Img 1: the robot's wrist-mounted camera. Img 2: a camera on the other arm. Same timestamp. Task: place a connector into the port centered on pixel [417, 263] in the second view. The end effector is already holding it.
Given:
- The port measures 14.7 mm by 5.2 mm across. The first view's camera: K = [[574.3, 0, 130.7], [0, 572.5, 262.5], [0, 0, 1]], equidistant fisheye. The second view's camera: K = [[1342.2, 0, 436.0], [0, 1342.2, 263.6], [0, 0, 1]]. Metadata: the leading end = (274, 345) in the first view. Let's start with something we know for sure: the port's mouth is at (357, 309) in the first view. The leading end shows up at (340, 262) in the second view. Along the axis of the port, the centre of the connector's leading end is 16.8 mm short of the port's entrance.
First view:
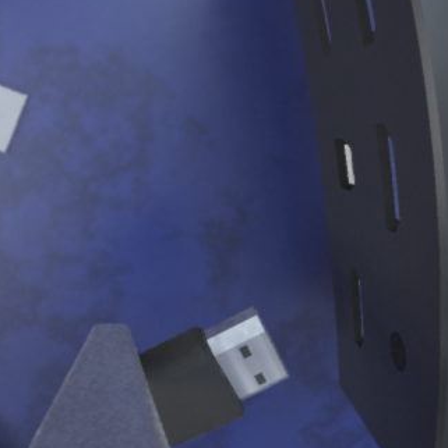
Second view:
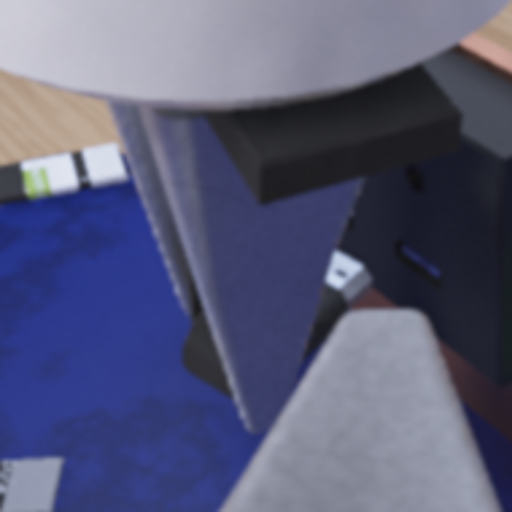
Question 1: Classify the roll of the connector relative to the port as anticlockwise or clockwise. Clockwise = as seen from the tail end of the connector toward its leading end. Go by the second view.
Clockwise

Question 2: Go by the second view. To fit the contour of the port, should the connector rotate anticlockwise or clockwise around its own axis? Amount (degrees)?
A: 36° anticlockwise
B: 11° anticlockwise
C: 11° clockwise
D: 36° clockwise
B

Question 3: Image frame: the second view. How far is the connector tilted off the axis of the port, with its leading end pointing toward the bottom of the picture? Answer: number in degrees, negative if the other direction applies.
-13

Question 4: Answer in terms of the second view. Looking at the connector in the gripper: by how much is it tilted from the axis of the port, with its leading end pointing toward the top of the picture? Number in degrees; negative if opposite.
13

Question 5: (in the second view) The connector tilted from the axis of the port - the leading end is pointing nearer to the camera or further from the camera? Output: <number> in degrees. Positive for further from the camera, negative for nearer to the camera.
14

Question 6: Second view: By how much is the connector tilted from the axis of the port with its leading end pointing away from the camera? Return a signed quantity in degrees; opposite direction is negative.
14

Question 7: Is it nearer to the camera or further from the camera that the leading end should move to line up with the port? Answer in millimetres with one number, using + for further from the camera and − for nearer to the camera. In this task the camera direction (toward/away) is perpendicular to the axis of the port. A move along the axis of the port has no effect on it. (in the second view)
5
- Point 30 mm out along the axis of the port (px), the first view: (188, 340)
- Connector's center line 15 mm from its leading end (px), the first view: (189, 386)
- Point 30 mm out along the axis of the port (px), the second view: (280, 326)
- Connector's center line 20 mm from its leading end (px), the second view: (268, 323)
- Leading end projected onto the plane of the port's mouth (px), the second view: (416, 228)
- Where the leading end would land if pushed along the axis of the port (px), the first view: (373, 325)

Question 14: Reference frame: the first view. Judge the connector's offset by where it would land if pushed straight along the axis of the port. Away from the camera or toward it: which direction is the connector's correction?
Away from the camera.

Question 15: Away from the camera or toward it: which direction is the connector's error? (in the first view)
Toward the camera.

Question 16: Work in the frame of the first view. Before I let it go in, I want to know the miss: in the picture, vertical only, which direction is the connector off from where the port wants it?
Down

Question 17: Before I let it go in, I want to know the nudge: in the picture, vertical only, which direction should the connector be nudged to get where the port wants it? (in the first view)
Up
